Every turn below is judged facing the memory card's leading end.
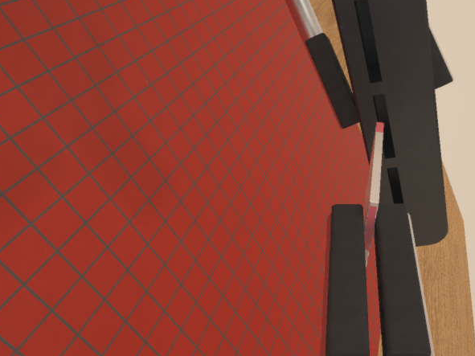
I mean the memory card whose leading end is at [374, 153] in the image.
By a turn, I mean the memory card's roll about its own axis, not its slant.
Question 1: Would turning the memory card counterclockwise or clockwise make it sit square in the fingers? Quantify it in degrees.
6° clockwise
